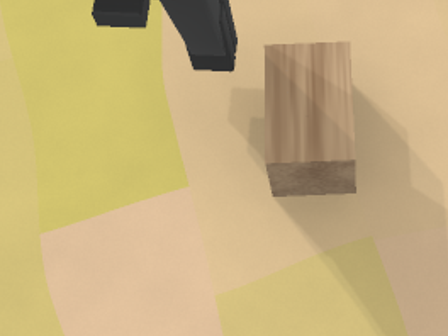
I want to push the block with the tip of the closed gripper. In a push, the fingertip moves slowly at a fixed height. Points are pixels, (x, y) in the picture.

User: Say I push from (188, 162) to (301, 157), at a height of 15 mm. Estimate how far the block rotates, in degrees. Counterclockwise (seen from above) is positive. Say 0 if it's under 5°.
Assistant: 30
